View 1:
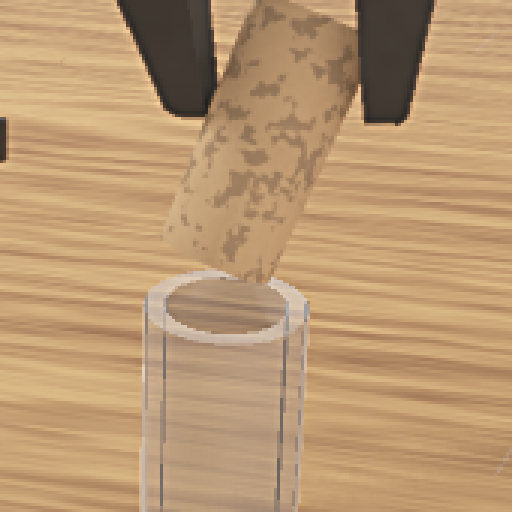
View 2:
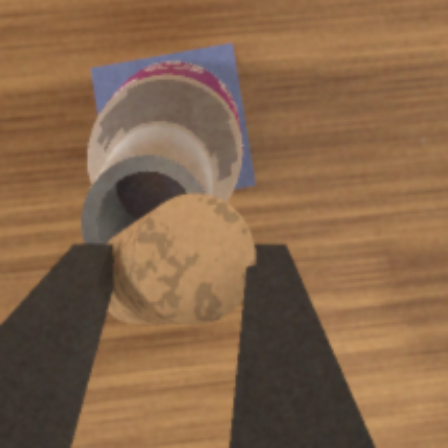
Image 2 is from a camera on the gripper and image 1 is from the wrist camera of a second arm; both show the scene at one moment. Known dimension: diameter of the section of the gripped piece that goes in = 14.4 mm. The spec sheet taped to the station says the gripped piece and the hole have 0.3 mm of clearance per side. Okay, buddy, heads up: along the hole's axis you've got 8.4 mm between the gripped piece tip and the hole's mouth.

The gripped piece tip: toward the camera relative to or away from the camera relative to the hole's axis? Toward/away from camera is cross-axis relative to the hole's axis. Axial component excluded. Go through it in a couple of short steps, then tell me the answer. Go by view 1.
View 1: tip at (214, 258), hole at (226, 304)
View 2: tip at (140, 275), hole at (146, 220)
Let g be the gap along the axis, d the offset away from view 1's camera, and s the offset to the right in view 1
s ≈ -1.6 mm
In view 1 it looks 5.1 mm out along the axis: 0.9 g + 0.44 d = 5.1
In view 2 it looks 7.5 mm out along the axis: 0.23 g - 0.85 d - 0.48 s = 7.5
Solving: g = 8.4 mm, d = -5.6 mm
Answer: Toward
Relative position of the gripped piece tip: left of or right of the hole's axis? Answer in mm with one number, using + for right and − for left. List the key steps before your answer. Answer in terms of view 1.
Tip at (214, 258), hole at (226, 304)
Gap along the axis ≈ 8.4 mm
Pushed straight in, it lands at (212, 326)
Its miss has a component of 13.6 px left
Scale that way ≈ 8.56 px/mm
Offset = 13.6 / 8.56 = 1.6 mm
Answer: -1.6
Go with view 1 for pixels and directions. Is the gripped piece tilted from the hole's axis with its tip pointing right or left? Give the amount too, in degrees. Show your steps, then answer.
Tip at (214, 258)
20 mm back along its center line: (284, 95)
If it were straight, that would be at (220, 87)
The difference has a component of 64.7 px right
At about 9.04 px/mm, that's 64.7 / 9.04 = 7.2 mm
Its back end leans asin(7.2 / 20) = 21° that way, so its tip points left
Answer: Left, 21°
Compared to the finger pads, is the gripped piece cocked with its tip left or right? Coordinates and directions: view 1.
Left
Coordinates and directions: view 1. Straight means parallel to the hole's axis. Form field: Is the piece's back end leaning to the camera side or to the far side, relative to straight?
The back end leans 15° to the far side.
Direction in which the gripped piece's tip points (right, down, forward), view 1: [-0.39, 0.92, -0.01]
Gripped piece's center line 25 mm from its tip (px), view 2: (186, 260)
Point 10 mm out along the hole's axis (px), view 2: (141, 236)
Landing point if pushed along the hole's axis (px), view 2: (144, 259)
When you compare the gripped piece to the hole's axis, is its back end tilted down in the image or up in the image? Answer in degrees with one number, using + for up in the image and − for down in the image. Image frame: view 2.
18
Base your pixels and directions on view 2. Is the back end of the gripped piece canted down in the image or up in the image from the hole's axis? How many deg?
Up, 18°
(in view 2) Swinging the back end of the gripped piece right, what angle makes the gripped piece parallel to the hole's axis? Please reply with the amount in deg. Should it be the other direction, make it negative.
-17
